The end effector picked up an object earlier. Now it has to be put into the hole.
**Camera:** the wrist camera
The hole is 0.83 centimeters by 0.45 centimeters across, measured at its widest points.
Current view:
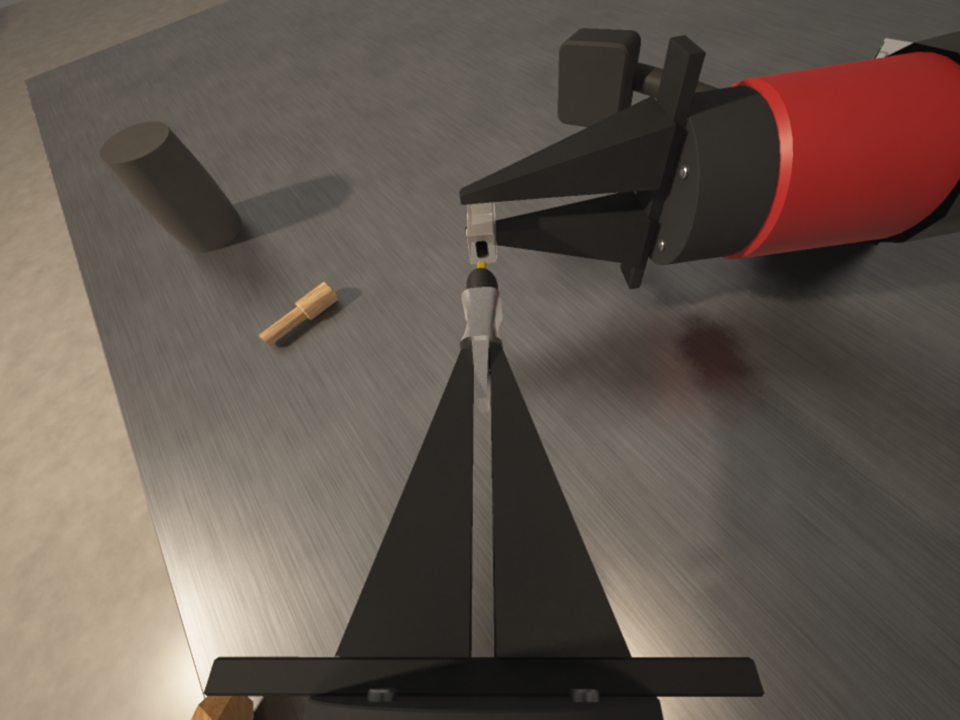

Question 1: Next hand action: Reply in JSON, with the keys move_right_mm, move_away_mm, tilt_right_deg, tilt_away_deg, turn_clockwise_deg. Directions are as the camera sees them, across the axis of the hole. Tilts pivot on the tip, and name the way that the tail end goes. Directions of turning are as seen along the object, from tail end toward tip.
{"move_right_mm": -0.1, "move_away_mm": -0.4, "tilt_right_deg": 0, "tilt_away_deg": 0, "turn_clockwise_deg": 0}
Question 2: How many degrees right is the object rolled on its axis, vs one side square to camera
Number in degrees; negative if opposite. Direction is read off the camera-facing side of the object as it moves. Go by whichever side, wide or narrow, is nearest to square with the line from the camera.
-6
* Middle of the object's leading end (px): (482, 267)
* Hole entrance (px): (482, 249)
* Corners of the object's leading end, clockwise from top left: (477, 261), (485, 261), (486, 273), (479, 273)
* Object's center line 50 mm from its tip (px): (482, 371)
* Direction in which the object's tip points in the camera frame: [0.00, -0.81, 0.59]
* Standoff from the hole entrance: 10.3 mm
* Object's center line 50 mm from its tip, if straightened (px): (482, 371)
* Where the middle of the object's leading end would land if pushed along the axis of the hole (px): (482, 250)
